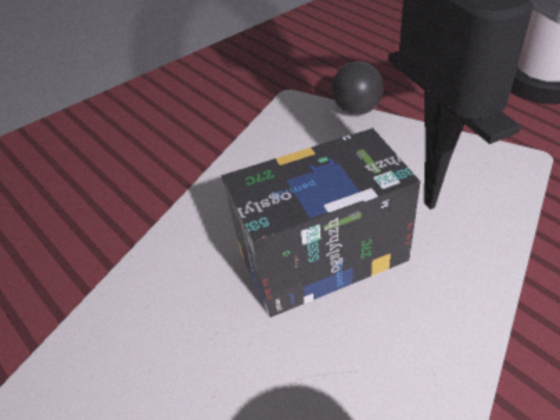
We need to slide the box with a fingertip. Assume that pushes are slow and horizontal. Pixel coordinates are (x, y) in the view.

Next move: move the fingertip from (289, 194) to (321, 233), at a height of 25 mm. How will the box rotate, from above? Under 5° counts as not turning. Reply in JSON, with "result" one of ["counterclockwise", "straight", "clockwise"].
{"result": "straight"}

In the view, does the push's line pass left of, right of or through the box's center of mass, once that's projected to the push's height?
Through it

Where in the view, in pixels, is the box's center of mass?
(322, 221)

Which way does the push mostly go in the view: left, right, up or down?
down
